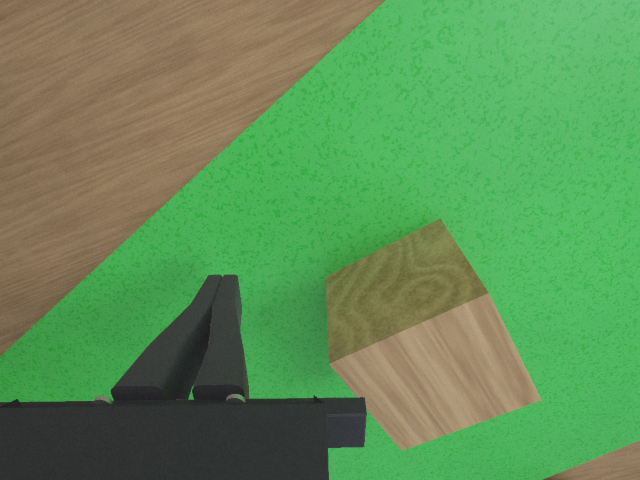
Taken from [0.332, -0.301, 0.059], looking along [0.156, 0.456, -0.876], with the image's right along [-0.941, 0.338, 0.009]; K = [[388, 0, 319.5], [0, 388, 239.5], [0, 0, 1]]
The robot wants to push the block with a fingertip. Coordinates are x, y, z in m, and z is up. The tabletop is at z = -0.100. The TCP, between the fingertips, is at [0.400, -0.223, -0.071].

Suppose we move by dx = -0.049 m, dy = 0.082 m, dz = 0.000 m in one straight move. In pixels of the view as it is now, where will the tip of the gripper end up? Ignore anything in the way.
[390, 392]

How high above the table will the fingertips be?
0.029 m

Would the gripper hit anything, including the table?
Yes
